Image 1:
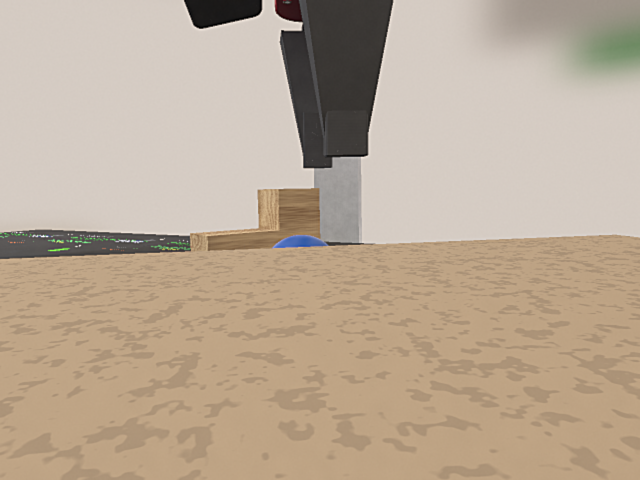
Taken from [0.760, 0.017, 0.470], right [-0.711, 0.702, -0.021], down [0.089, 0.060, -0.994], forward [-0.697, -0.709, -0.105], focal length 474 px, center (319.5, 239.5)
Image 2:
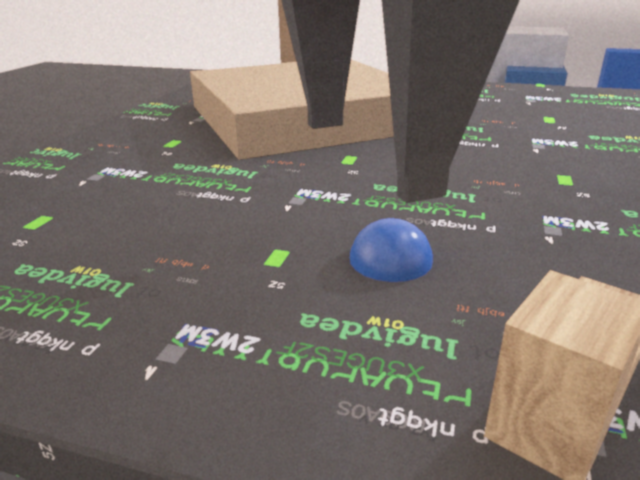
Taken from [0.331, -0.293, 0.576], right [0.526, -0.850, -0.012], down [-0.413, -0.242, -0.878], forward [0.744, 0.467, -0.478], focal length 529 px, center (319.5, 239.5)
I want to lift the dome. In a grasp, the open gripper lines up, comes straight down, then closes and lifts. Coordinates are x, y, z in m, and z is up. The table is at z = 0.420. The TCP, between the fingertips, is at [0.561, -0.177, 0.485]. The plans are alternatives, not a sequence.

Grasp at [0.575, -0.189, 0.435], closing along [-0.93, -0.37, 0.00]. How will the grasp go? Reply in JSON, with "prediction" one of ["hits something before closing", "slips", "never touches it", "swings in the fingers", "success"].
{"prediction": "slips"}

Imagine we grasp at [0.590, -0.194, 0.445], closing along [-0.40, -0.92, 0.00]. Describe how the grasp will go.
The fingers miss it, and close on air.

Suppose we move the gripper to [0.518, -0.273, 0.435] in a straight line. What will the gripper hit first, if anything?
The stepped block

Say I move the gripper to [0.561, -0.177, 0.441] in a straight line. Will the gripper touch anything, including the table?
No

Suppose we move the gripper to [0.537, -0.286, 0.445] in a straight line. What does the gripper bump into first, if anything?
The stepped block
